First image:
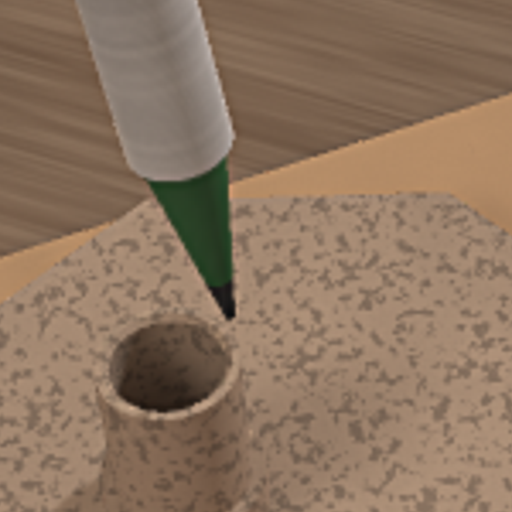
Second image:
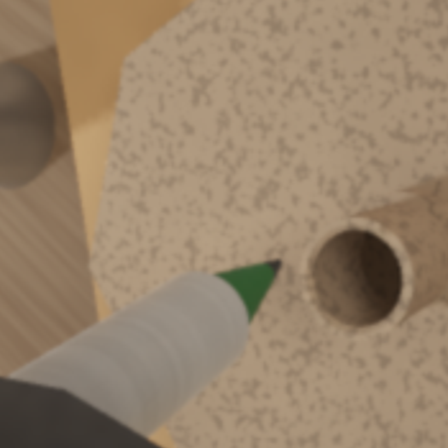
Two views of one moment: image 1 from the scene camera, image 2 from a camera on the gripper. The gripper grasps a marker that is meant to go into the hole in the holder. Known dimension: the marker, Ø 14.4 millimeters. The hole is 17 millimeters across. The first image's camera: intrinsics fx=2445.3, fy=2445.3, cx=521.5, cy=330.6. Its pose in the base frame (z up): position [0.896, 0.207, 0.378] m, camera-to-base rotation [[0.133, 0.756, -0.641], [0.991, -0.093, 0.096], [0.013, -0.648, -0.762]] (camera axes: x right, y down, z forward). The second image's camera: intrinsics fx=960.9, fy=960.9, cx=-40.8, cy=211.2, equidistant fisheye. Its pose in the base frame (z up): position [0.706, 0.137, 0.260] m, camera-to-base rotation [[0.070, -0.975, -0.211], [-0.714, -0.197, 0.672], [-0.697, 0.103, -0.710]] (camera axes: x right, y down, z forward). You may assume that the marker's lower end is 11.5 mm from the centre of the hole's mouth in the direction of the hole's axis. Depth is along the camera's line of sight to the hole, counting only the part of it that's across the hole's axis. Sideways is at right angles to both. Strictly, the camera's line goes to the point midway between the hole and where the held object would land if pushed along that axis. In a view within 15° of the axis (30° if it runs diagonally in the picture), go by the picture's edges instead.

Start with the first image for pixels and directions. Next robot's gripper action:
Swing the marker's tail end 7 degrees right and 5 degrees toward the camera, pivoting on its leading end. Move the marker 9.7 mm left and 2.9 mm away from the camera. Then push it straight in.
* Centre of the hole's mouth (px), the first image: (166, 362)
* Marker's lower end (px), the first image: (230, 316)
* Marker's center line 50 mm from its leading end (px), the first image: (148, 40)
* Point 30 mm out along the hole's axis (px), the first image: (144, 220)
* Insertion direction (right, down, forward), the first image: [-0.01, 0.65, 0.76]
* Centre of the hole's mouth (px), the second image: (355, 279)
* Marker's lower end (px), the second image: (278, 262)
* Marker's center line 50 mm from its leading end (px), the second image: (141, 366)
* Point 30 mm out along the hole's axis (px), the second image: (281, 313)
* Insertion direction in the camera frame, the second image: [0.70, -0.10, 0.71]
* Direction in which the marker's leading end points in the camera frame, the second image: [0.61, -0.20, 0.77]
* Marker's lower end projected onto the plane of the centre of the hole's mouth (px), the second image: (306, 253)
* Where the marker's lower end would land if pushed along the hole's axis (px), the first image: (236, 368)
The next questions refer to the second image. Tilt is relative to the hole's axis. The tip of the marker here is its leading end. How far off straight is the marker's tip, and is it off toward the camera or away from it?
4°, away from the camera
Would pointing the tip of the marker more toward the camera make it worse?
No
